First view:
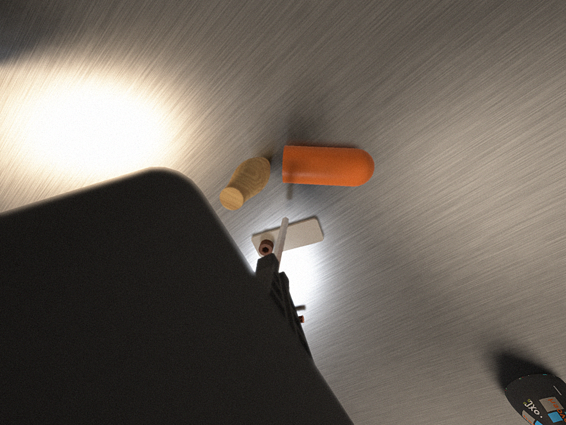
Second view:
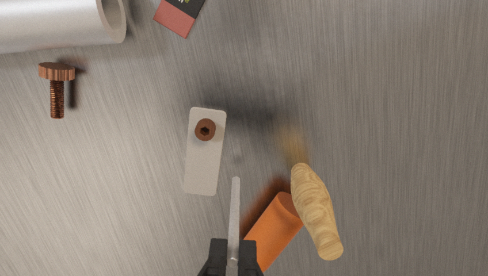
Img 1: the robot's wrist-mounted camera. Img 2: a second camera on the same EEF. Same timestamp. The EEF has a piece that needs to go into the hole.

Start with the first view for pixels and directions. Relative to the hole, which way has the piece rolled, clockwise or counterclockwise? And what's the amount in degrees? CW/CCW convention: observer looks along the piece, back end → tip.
5° counterclockwise

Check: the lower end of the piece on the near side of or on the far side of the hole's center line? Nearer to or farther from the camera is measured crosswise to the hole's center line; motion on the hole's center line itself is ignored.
near side
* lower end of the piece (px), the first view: (285, 219)
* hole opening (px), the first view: (265, 250)
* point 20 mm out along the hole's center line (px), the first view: (261, 263)
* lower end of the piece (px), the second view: (236, 179)
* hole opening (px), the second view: (204, 131)
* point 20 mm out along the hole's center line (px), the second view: (200, 143)
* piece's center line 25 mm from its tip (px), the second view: (235, 199)
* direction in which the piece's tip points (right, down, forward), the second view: [0.00, -0.37, 0.93]
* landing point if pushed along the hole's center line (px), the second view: (236, 176)
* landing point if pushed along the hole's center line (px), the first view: (286, 217)
